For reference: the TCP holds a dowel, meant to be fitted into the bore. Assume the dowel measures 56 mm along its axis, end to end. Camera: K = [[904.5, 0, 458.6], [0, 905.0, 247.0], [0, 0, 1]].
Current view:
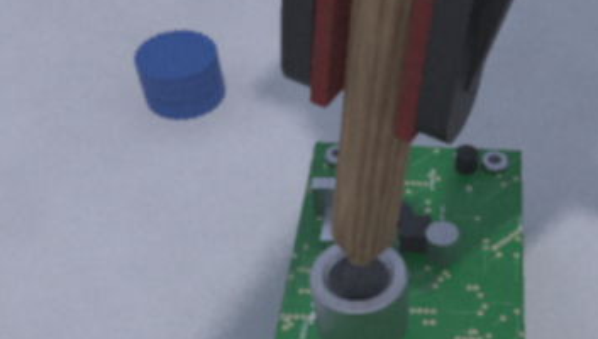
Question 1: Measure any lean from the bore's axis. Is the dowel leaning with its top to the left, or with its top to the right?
Top to the right
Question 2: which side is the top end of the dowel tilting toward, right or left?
right
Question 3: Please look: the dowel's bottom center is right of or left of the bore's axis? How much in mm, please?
0.4 mm right
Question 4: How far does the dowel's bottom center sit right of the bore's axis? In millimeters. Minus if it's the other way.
+0.4
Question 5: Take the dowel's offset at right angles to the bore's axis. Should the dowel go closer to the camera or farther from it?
Farther
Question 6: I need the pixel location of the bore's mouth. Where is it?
[358, 273]
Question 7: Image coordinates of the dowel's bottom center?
[359, 258]
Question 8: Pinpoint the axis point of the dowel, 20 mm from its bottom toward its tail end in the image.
[372, 158]
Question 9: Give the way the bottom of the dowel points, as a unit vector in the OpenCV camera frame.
[-0.17, 0.69, 0.70]
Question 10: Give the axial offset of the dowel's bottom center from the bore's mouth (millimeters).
5.3
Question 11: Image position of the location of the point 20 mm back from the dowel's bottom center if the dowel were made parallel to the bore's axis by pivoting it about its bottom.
[351, 161]
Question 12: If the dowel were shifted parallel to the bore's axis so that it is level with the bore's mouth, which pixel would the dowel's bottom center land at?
[361, 281]
